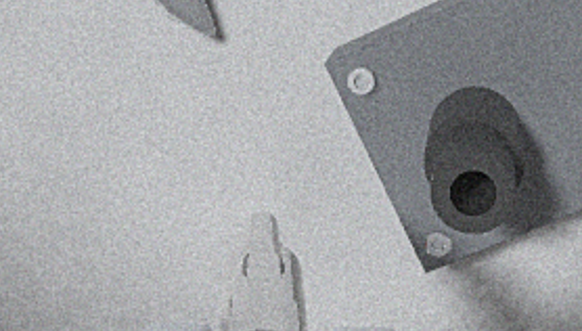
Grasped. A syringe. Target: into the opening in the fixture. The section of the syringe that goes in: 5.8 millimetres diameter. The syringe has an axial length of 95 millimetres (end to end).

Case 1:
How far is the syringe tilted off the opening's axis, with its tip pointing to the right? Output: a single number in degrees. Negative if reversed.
-10
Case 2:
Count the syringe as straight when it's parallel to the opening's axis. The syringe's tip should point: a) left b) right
b
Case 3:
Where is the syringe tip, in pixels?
[262, 225]
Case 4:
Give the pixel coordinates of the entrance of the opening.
[473, 193]
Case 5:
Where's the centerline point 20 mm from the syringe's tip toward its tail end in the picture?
[263, 275]
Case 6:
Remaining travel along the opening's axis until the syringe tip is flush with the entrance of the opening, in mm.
21 mm
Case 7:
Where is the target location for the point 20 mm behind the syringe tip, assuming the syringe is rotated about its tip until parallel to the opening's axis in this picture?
[235, 276]
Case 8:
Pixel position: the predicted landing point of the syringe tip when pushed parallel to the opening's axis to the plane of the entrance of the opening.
[285, 183]
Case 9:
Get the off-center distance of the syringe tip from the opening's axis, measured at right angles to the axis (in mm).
31
